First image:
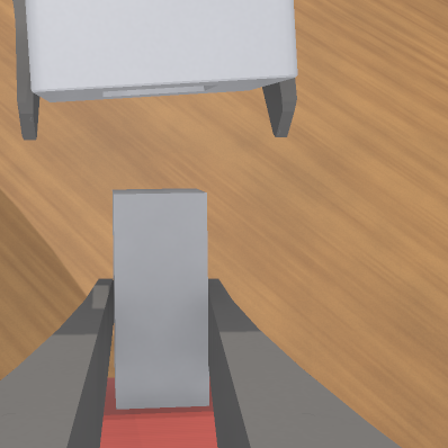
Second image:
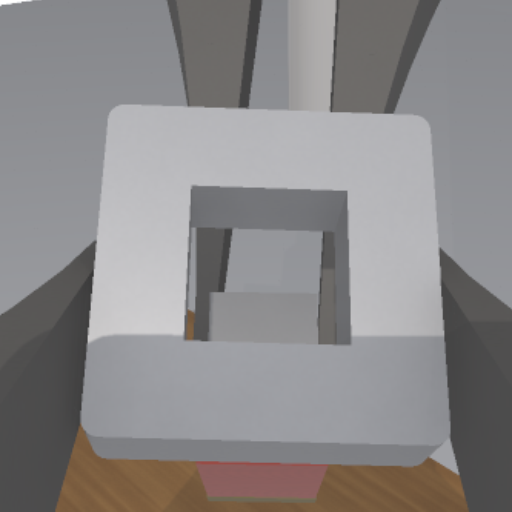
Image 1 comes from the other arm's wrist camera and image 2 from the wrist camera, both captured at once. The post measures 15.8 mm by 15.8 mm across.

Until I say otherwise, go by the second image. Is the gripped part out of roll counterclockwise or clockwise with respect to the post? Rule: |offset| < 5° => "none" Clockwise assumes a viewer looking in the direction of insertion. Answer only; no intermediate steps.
none
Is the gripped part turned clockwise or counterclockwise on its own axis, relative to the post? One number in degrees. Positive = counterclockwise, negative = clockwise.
0
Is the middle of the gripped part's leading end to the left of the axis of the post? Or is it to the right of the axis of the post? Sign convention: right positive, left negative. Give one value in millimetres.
-0.1
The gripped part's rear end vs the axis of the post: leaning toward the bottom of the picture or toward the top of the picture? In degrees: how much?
up, 1°
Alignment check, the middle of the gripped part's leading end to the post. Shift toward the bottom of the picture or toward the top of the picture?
down
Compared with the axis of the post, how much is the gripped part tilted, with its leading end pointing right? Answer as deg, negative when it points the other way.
-3
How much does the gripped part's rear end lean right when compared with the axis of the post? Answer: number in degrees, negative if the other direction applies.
3
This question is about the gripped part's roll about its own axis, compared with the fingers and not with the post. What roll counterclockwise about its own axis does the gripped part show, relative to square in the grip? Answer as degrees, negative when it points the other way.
0
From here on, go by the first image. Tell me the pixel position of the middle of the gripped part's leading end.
(157, 91)
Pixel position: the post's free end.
(157, 191)
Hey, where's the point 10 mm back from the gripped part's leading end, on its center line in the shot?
(153, 34)
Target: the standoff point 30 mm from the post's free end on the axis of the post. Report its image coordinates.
(155, 23)
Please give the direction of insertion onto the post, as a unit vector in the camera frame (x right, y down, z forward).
[0.01, 1.00, 0.00]
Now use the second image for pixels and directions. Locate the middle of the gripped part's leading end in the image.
(262, 298)
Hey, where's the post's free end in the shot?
(263, 346)
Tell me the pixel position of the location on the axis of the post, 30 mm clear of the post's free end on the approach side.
(263, 284)
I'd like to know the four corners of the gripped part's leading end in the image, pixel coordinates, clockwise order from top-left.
(116, 150), (410, 161), (428, 467), (90, 458)
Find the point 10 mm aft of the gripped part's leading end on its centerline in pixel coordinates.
(266, 273)
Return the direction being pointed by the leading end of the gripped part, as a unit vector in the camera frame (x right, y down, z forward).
[-0.05, 0.47, 0.88]
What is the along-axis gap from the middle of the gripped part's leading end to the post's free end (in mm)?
17.7 mm
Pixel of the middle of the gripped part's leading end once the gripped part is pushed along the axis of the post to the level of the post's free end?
(262, 333)
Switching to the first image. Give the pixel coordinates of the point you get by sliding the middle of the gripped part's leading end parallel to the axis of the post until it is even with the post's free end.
(158, 191)
